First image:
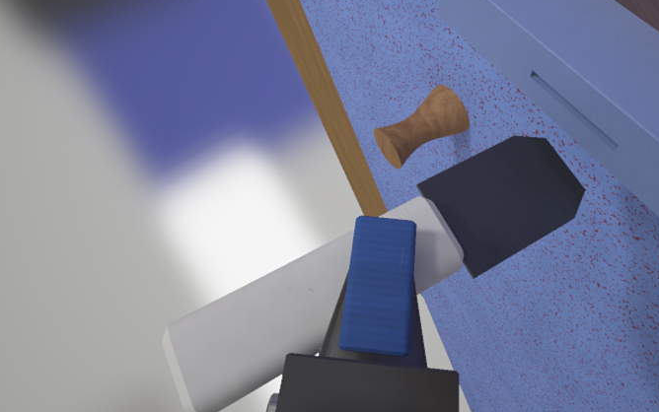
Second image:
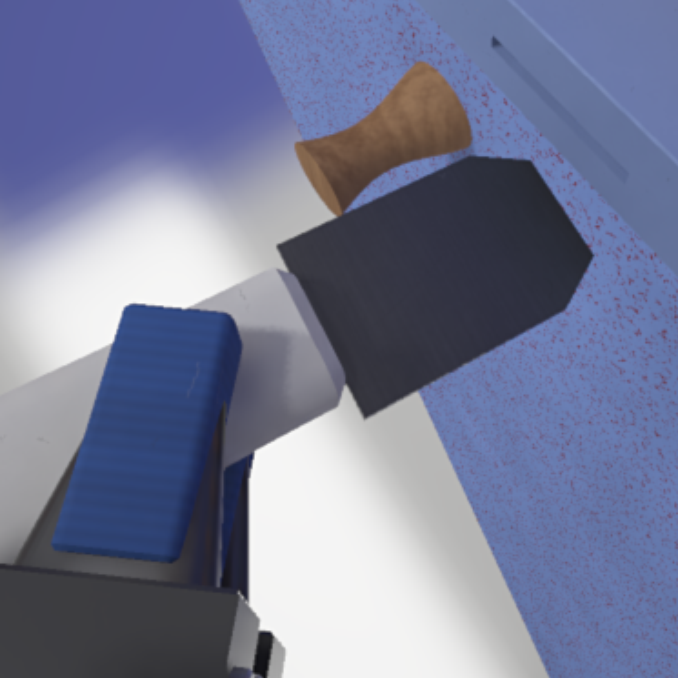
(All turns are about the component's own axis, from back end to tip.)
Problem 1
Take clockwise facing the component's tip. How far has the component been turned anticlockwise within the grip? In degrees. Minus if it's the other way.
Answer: 7
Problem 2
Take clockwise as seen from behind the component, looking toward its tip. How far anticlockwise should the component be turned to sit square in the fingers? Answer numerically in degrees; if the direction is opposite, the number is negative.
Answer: 7
